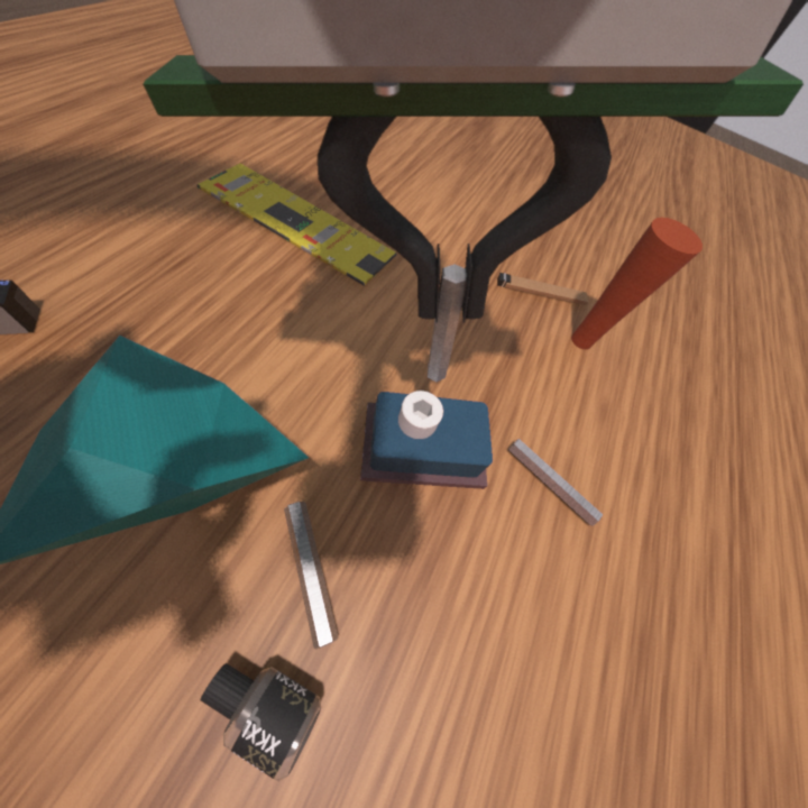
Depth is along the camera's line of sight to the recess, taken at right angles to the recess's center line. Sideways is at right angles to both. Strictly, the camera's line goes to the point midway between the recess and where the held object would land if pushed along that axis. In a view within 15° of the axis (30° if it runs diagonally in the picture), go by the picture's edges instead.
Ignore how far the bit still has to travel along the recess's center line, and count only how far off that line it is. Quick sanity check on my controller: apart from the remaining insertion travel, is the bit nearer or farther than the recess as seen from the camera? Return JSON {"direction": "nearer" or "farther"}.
{"direction": "farther"}

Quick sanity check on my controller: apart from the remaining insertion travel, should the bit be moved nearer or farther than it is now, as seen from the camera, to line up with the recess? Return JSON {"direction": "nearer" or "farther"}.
{"direction": "nearer"}

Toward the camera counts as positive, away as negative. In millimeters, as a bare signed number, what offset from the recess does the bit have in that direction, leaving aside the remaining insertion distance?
-15.6

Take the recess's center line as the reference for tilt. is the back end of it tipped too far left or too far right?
left
